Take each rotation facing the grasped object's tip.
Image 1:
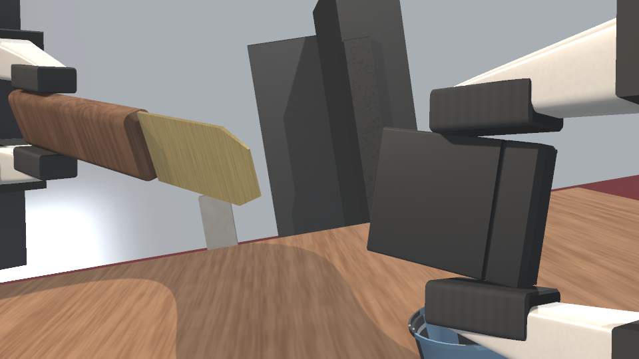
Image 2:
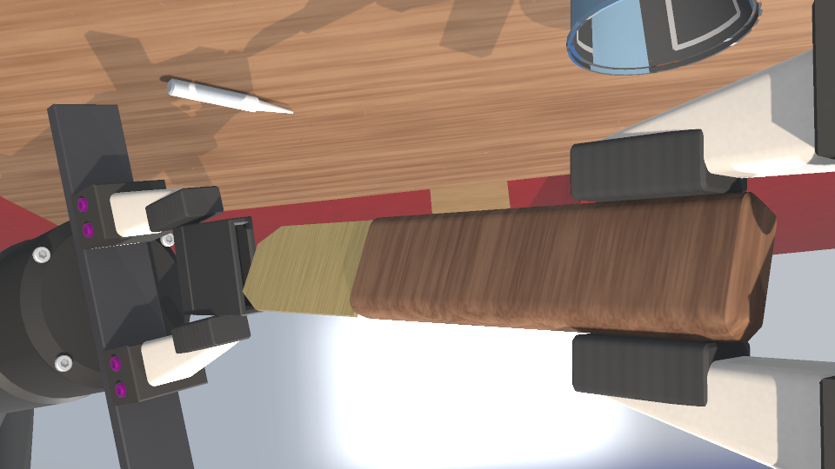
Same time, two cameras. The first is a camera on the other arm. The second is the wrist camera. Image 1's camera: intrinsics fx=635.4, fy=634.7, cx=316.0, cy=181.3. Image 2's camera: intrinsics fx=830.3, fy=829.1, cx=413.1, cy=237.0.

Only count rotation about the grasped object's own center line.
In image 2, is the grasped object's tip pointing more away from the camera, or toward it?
Away
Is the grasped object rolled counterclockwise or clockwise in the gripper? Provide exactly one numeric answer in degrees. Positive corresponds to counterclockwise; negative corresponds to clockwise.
20
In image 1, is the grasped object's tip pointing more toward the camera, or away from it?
Toward
